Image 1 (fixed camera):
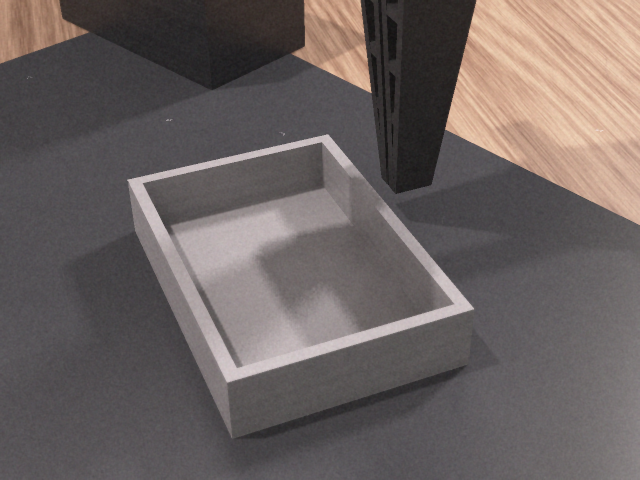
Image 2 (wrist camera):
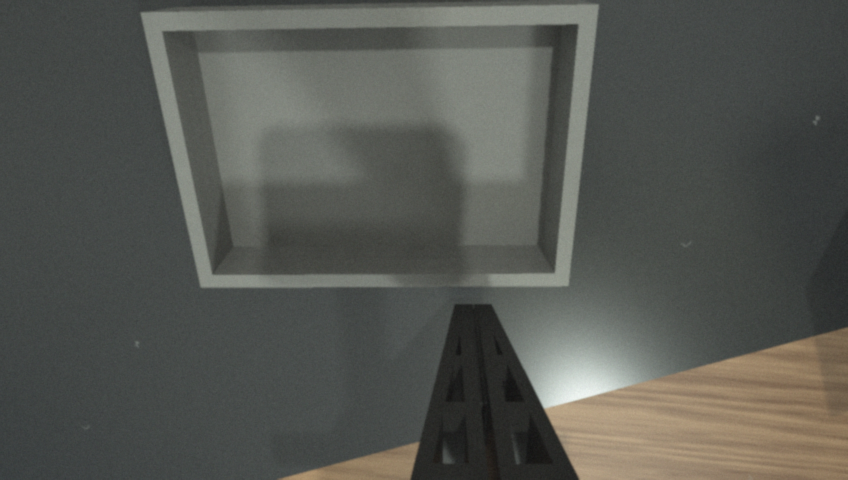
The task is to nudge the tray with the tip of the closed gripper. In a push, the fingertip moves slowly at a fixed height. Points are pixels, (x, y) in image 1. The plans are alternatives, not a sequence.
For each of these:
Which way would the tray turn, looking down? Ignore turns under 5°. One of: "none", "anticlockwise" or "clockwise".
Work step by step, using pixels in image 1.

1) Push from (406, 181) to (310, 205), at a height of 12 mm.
Center of mass: (287, 274)
Looking along the push, its line passes 26 mm right of the center of mass.
Pushing on the right turns it counterclockwise.
Answer: anticlockwise

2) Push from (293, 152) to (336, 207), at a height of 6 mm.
Center of mass: (287, 274)
Looking along the push, its line passes 29 mm left of the center of mass.
Pushing on the left turns it clockwise.
Answer: clockwise
